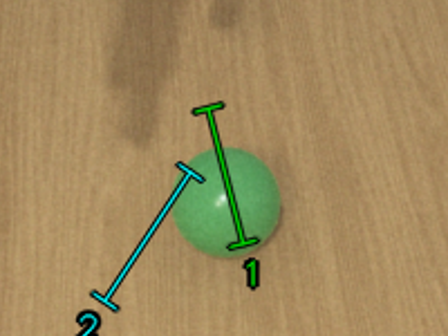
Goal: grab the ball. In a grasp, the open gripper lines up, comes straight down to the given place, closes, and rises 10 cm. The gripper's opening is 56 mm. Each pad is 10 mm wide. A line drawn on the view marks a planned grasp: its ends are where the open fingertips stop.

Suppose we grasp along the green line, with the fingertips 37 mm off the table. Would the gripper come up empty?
Yes.
